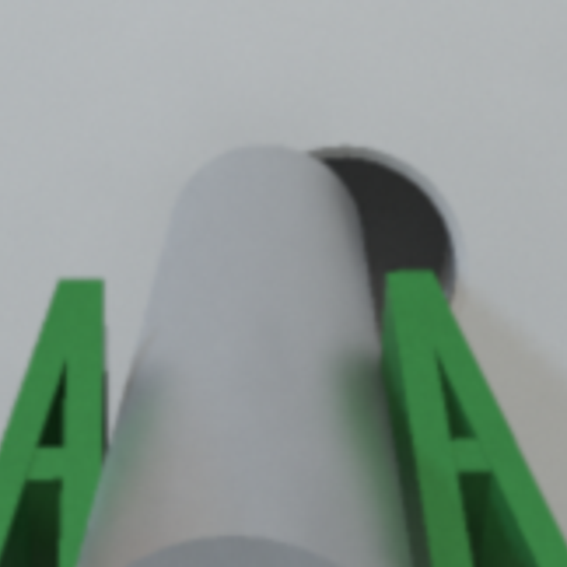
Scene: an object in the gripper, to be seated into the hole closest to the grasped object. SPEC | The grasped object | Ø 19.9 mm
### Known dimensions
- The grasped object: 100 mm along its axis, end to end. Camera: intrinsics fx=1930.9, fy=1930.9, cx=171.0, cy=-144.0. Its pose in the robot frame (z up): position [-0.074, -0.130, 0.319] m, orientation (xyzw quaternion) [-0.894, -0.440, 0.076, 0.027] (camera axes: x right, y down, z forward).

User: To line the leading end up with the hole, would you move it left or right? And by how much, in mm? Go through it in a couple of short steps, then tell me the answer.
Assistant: Leading end at (264, 240), hole at (345, 268)
Gap along the axis ≈ 4.8 mm
Pushed straight in, it lands at (267, 237)
Its miss has a component of 77.9 px left
Scale that way ≈ 9.59 px/mm
Offset = 77.9 / 9.59 = 8.1 mm
Answer: 8.1 mm right
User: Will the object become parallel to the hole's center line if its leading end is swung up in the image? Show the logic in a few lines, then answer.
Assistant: Leading end at (264, 240)
50 mm back along its center line: (255, 401)
If it were straight, that would be at (223, 293)
The difference has a component of 108.8 px down in the image
At about 13.36 px/mm, that's 108.8 / 13.36 = 8.1 mm
Its rear end leans asin(8.1 / 50) = 9° that way, so its leading end points up in the image
Answer: no
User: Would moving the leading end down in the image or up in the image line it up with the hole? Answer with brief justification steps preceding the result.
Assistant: Leading end at (264, 240), hole at (345, 268)
Gap along the axis ≈ 4.8 mm
Pushed straight in, it lands at (267, 237)
Its miss has a component of 30.3 px up in the image
Scale that way ≈ 9.74 px/mm
Offset = 30.3 / 9.74 = 3.1 mm
Answer: down
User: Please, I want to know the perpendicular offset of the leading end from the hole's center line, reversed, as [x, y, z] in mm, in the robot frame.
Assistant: [7.4, 4.6, 0.0]
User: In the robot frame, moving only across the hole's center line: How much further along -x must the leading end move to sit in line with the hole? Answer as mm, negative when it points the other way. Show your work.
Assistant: Move right ≈ 8.1 mm, along [0.61, 0.80, 0.00]
Move down in the image ≈ 3.1 mm, along [0.80, -0.61, 0.00]
x: 8.1 × 0.61 + 3.1 × 0.8 = 7.4 mm
Answer: -7.4
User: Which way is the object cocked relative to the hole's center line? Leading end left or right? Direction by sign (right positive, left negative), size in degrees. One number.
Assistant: -3
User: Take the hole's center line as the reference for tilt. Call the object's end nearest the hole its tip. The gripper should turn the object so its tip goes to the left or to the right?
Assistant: So the tip goes to the right.
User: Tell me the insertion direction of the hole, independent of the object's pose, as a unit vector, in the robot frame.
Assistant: [0.00, 0.00, -1.00]
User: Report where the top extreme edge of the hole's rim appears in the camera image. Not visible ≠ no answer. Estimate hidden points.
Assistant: (344, 157)
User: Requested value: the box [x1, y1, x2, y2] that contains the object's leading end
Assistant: [167, 144, 362, 336]
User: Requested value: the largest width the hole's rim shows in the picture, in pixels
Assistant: 225
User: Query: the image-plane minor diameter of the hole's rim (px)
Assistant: 218
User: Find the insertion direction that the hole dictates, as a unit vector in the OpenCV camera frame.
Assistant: [0.11, 0.12, 0.99]
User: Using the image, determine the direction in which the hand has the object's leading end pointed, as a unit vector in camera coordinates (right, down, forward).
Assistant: [0.06, -0.05, 1.00]
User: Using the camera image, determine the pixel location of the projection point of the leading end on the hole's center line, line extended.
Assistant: (344, 272)
